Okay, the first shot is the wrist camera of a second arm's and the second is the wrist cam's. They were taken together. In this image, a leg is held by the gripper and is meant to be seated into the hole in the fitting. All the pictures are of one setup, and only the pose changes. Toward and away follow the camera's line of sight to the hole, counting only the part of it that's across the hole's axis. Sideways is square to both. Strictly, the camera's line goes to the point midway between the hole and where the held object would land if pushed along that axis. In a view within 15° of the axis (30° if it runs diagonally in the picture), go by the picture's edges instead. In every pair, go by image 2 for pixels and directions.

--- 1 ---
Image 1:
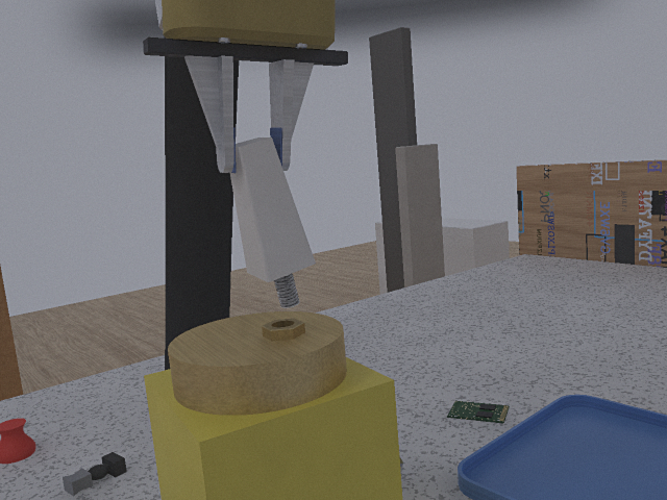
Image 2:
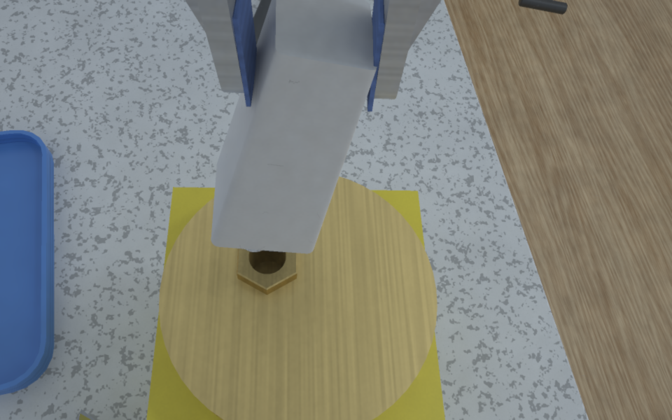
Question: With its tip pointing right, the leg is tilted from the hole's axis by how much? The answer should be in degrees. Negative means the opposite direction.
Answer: -11

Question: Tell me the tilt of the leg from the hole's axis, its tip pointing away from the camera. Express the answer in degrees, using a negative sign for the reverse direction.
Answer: -2
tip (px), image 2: (253, 237)
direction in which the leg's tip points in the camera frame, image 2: [-0.27, 0.48, 0.83]

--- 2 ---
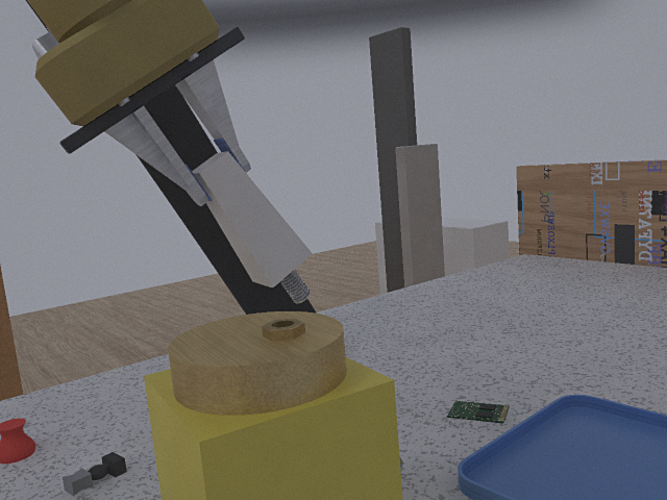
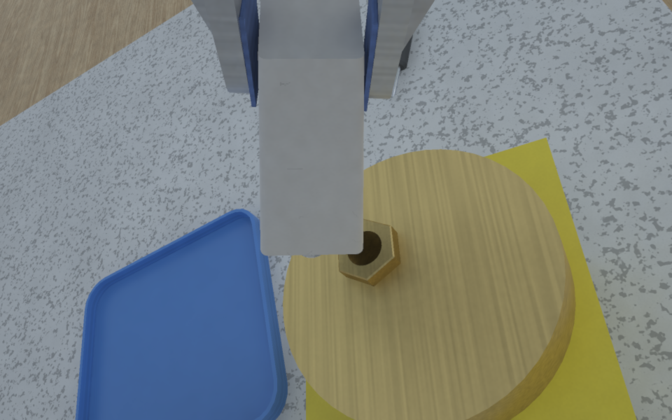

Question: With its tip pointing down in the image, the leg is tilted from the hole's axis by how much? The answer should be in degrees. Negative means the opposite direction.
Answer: +22

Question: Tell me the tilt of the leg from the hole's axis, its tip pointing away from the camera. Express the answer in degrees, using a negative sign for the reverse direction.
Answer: +21
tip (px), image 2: (311, 243)
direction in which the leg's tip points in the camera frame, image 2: [-0.03, 0.51, 0.86]
